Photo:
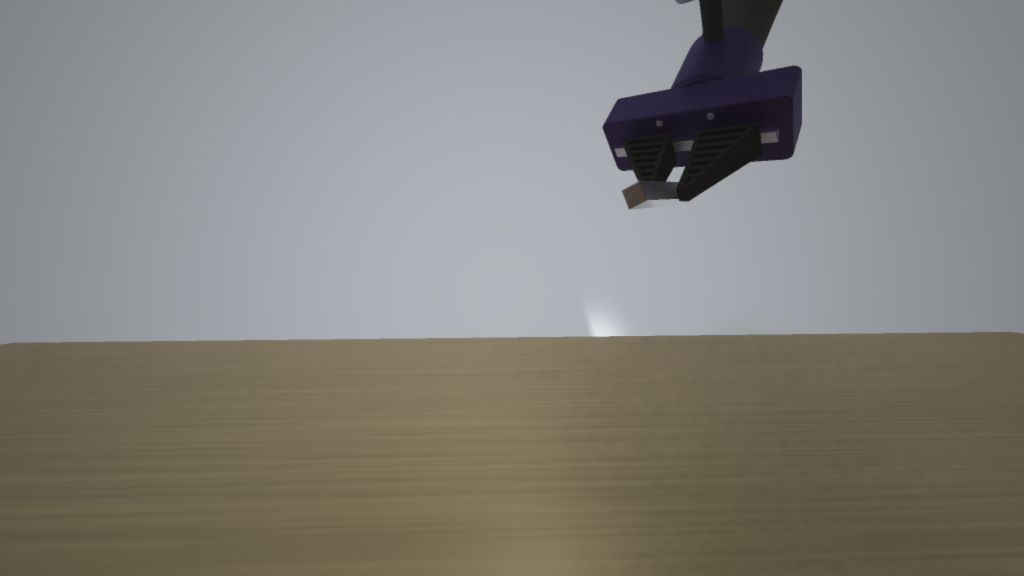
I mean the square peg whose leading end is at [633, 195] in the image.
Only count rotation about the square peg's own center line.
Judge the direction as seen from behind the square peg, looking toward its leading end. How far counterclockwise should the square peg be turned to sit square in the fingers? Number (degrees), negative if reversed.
25
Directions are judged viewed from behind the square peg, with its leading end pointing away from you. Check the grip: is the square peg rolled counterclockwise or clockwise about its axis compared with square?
Clockwise
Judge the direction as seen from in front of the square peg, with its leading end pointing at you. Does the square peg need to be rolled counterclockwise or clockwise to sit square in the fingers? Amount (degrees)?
25 deg clockwise
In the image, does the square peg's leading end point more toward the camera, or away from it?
Toward
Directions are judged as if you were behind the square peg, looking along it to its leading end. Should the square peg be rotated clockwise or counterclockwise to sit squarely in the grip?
Counterclockwise
